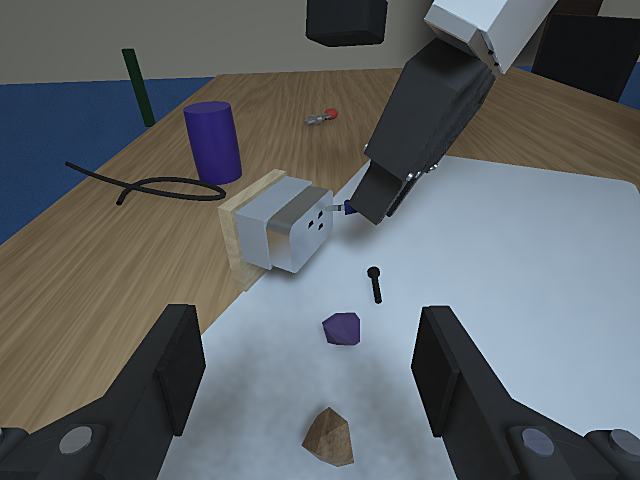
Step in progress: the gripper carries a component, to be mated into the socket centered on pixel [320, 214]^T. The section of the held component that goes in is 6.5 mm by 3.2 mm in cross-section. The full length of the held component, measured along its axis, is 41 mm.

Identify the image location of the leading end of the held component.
(325, 208)
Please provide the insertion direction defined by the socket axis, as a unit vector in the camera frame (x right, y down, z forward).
[-0.87, -0.25, 0.41]
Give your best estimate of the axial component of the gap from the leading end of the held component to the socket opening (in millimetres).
1.7 mm
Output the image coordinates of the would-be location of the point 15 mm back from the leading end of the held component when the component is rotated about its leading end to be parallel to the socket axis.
(345, 213)
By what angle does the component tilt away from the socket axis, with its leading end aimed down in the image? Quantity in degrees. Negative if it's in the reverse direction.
+16
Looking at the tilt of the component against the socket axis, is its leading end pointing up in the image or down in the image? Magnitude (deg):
down, 16°
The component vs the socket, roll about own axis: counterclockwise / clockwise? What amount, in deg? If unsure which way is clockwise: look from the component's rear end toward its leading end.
Unclear from this view: probably between 30° clockwise and 20° counterclockwise. I'd look again from closer, or from another side.
